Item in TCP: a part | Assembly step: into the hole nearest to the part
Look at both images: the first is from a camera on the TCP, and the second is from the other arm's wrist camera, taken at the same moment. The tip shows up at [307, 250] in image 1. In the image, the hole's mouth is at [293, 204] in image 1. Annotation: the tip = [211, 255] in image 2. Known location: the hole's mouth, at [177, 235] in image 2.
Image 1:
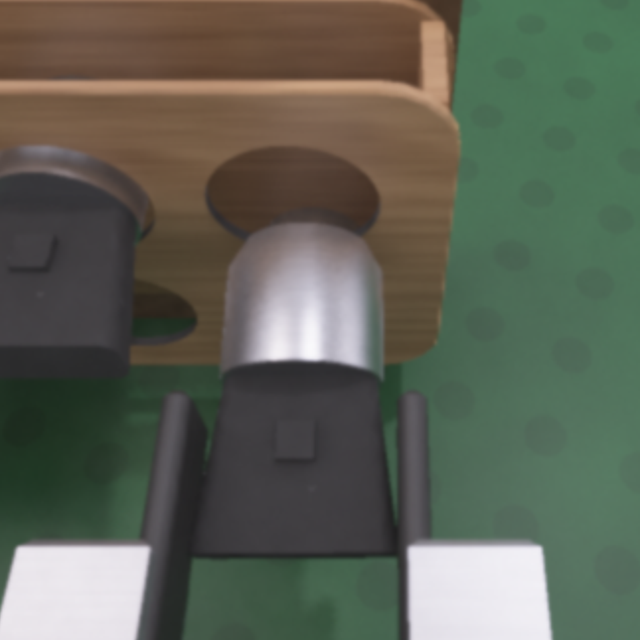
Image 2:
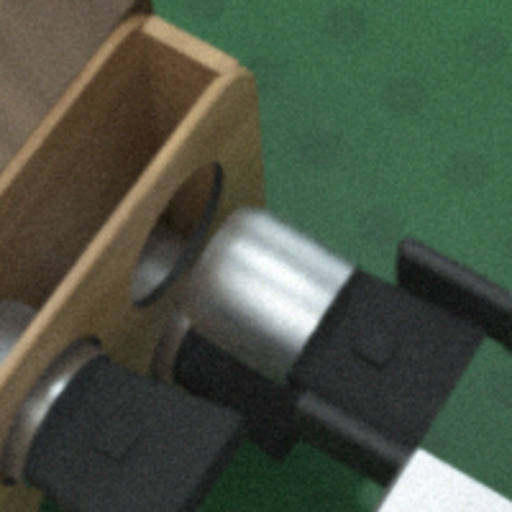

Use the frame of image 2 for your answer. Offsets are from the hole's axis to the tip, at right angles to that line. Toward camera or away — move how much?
5.6 mm toward the camera.

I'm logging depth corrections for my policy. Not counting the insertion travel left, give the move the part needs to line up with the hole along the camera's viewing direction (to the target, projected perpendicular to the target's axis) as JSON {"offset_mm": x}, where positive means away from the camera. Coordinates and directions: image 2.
{"offset_mm": -5.6}

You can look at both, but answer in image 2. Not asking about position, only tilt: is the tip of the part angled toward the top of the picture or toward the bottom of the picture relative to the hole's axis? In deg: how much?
3° up

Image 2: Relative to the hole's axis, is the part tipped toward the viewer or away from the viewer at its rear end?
Away

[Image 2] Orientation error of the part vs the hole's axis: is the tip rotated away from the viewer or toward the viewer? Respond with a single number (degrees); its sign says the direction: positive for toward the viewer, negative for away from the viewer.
8
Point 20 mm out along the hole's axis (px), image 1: [283, 328]
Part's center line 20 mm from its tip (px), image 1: [301, 385]
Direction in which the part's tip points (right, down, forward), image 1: [-0.01, -0.91, 0.42]
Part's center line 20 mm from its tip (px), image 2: [323, 326]
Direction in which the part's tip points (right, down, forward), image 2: [-0.85, -0.53, 0.07]
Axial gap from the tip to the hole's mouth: 4.4 mm
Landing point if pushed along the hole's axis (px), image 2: [186, 241]
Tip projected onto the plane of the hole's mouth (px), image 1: [308, 225]

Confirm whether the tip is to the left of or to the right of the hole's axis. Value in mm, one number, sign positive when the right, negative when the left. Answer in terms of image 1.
2.4

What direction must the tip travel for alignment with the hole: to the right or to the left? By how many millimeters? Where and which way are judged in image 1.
2.4 mm left
